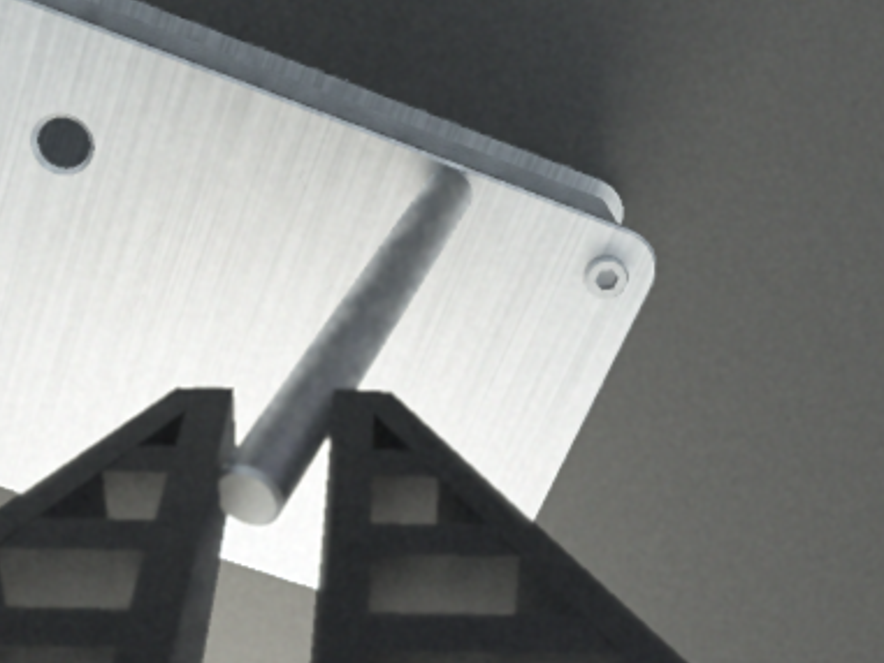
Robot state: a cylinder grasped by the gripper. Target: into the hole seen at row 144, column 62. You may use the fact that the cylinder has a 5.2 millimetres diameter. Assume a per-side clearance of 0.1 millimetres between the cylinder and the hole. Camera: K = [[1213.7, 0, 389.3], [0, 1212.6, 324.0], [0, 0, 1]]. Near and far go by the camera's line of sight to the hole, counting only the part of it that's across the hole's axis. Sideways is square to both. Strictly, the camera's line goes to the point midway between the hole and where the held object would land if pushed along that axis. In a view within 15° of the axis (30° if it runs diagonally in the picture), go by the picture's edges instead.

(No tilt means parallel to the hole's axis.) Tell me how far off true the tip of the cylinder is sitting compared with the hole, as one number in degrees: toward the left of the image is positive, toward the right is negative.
-13°
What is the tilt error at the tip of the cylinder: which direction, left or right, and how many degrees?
Right, 13°
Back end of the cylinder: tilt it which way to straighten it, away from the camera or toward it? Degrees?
Toward the camera, 15°
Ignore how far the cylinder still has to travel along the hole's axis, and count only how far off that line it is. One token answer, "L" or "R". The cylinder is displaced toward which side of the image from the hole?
R
